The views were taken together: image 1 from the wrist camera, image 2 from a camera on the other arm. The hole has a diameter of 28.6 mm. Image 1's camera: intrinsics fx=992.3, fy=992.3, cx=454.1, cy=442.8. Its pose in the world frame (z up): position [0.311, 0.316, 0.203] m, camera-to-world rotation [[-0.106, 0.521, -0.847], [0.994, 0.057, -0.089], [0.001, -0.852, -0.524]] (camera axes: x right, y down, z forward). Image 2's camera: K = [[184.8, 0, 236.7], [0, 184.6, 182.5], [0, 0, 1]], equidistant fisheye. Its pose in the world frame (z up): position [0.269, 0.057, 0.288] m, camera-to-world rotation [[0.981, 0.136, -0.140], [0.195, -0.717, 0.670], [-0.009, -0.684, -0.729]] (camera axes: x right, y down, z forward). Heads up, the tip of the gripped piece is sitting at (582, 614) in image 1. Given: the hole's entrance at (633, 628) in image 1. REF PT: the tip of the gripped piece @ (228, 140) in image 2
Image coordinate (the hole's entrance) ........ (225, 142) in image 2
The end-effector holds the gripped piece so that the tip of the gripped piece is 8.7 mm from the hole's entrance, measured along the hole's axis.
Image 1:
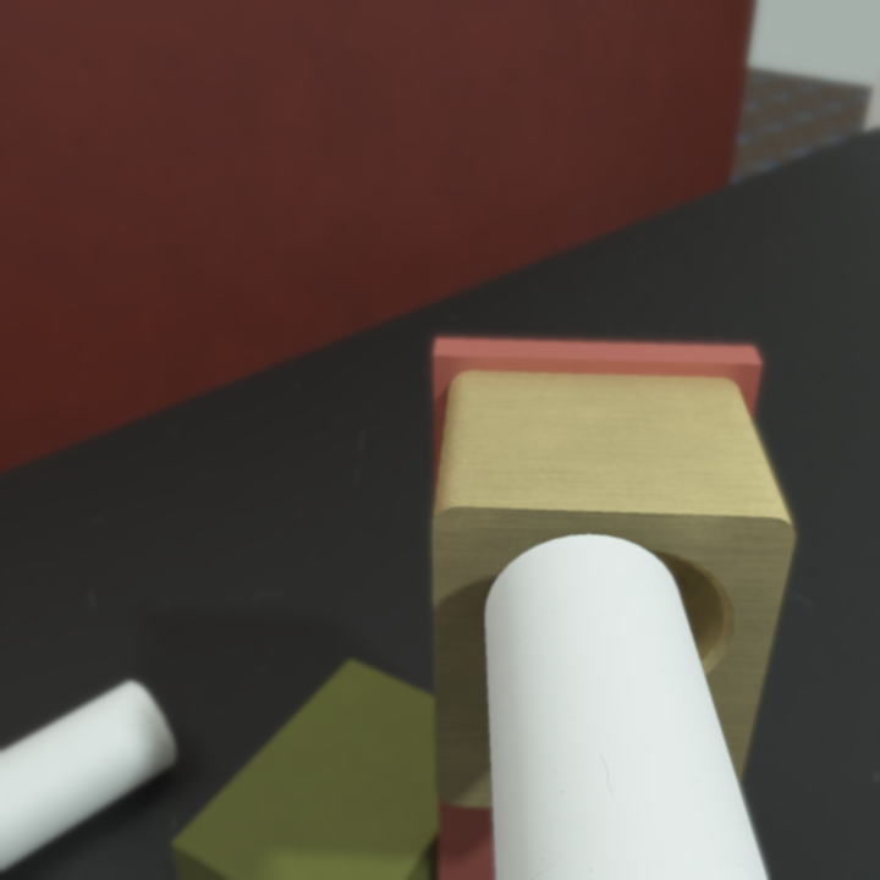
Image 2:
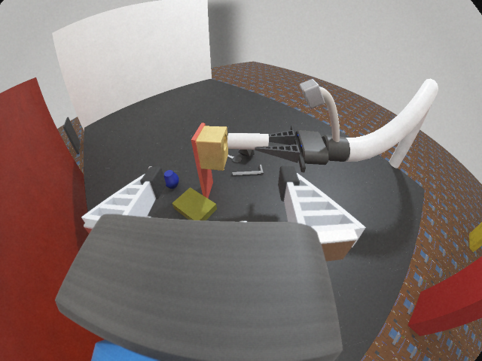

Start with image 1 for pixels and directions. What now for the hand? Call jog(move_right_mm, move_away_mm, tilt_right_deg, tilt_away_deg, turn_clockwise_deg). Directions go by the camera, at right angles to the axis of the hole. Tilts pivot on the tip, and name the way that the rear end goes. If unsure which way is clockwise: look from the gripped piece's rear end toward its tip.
jog(7.4, 11.4, -3, 1, 0)
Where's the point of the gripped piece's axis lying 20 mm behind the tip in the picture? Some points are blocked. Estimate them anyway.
(599, 715)
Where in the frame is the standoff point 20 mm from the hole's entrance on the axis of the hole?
(646, 724)
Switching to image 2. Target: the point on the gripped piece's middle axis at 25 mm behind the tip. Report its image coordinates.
(242, 141)
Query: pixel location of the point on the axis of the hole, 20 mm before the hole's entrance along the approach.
(235, 143)
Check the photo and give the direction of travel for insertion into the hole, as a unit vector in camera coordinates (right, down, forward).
[-0.99, -0.10, 0.11]
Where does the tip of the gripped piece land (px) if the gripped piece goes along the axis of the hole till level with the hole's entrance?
(223, 140)
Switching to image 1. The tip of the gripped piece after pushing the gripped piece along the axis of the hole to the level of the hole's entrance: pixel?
(579, 576)
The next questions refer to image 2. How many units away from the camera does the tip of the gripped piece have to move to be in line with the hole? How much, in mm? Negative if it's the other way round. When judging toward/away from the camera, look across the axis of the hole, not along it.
13.3
